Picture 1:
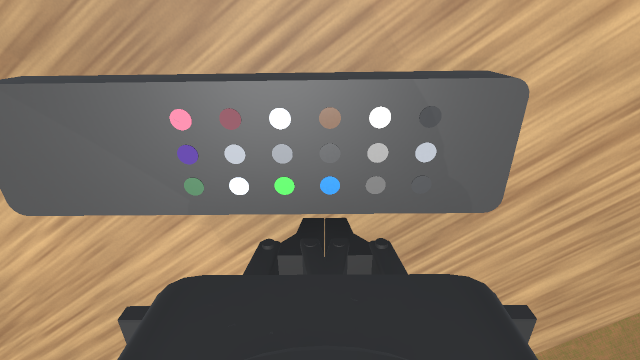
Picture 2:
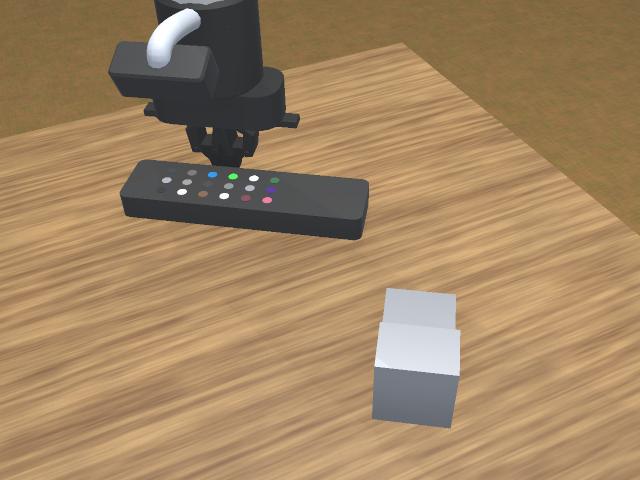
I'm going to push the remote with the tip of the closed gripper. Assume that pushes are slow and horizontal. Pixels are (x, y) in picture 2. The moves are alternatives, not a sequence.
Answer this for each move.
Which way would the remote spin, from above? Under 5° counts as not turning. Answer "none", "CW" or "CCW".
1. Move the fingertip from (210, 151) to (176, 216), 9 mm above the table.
CCW
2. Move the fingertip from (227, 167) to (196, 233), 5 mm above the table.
CCW
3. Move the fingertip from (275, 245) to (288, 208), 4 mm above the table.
CCW
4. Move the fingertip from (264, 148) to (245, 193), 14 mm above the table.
none
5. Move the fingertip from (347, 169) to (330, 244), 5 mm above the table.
CW
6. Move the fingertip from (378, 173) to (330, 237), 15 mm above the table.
CW
